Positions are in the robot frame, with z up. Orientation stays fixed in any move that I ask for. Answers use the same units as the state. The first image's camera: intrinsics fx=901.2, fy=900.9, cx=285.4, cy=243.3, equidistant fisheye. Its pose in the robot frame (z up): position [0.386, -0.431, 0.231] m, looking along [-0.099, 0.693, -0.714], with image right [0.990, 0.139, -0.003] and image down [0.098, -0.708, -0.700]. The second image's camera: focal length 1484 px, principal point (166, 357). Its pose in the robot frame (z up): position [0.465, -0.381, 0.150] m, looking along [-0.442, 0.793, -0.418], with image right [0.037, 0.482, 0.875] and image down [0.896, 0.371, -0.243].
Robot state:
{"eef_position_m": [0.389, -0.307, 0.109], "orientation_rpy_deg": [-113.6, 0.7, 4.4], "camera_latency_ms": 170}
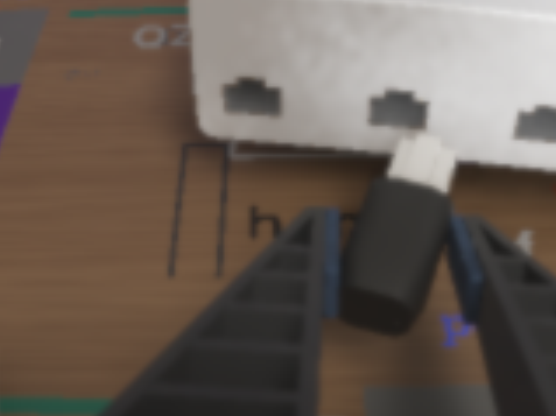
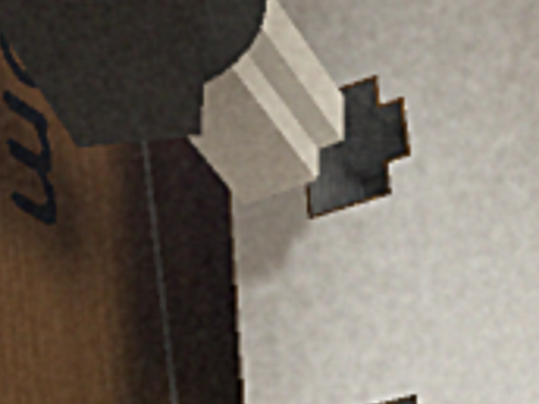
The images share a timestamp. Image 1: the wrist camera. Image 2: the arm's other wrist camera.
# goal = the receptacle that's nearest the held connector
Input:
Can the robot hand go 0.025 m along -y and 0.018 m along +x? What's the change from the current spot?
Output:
[0.018, -0.025, 0.000]
